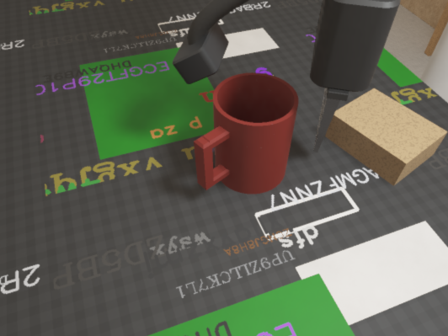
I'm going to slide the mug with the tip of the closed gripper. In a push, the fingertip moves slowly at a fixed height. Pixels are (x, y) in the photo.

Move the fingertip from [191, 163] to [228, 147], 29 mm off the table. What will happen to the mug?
It slides, and turns clockwise by about 15° (seen from above).
